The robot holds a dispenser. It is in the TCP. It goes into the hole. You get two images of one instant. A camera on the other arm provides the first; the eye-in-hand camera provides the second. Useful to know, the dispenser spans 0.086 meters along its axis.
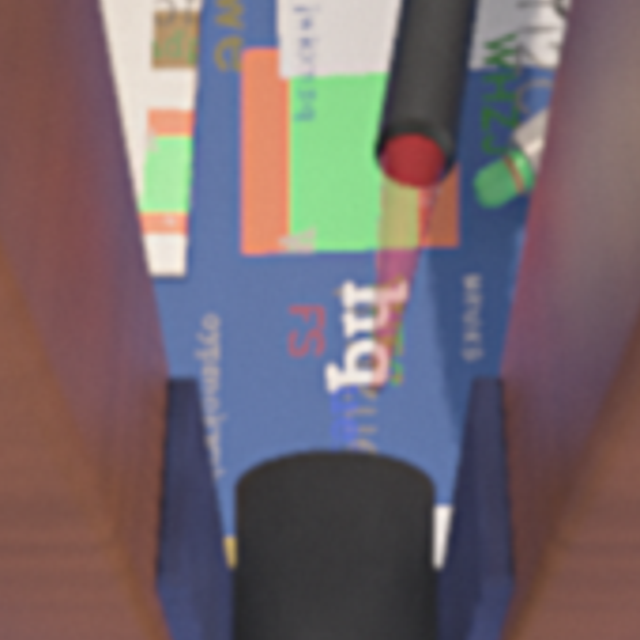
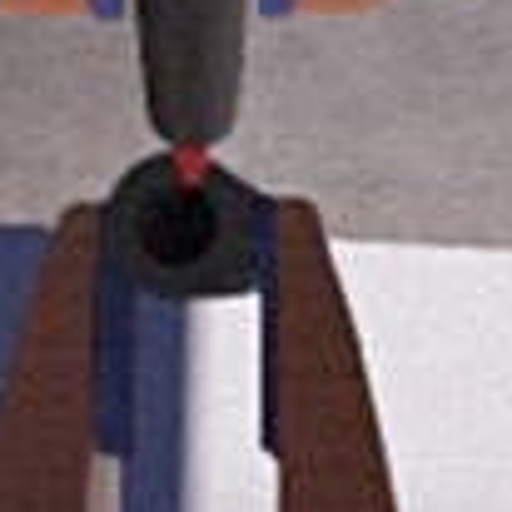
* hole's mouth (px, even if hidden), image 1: (335, 492)
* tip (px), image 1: (376, 388)
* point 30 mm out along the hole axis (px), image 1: (335, 199)
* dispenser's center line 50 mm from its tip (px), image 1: (436, 21)
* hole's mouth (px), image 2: (176, 224)
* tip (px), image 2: (192, 179)
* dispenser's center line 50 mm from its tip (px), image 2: (191, 40)
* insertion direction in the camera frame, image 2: [0.17, 0.18, 0.97]
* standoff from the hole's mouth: 13 mm
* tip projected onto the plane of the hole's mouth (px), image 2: (207, 187)
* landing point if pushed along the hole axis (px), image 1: (377, 511)

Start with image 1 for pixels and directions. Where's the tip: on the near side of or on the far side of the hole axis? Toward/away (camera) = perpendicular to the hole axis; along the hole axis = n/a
far side

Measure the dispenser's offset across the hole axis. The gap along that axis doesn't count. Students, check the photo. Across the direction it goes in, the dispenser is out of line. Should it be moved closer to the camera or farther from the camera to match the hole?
Closer

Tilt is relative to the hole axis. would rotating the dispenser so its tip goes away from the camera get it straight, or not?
yes

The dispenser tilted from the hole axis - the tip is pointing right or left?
left

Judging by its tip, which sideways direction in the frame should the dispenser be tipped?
Right

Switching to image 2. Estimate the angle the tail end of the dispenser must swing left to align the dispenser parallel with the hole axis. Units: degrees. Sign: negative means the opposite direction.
8
